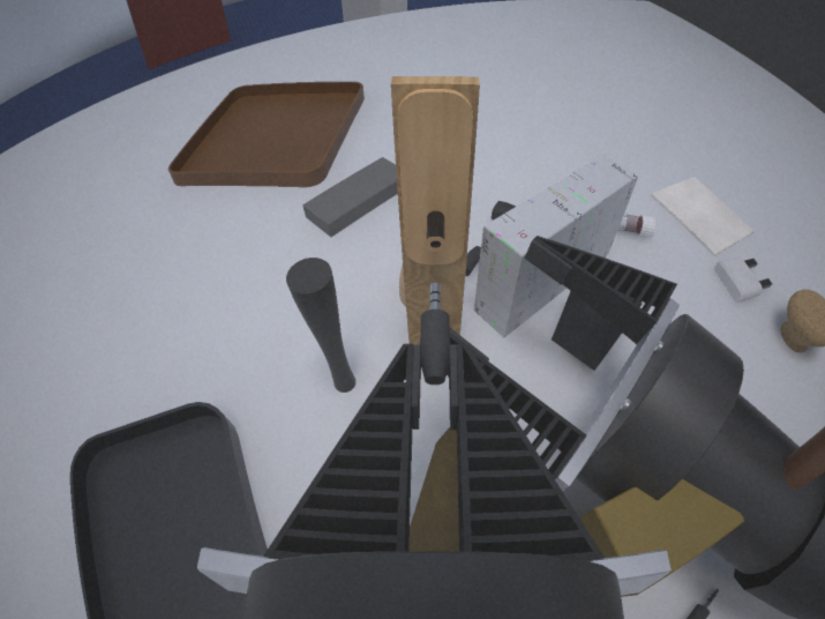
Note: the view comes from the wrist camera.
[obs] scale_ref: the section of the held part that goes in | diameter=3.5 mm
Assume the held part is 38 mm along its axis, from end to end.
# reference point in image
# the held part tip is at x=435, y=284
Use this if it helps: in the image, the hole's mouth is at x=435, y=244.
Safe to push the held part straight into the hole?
Yes. It's lined up and straight, so slide it straight in.
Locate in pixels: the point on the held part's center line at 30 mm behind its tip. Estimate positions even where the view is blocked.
x=435, y=359
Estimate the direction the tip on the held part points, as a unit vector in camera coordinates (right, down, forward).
[0.00, -0.82, 0.57]
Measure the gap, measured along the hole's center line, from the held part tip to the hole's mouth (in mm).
19.4 mm
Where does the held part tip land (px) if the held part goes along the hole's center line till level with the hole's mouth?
x=435, y=244
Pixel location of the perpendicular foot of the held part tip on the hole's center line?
x=435, y=284
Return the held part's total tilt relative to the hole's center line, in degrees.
0 degrees
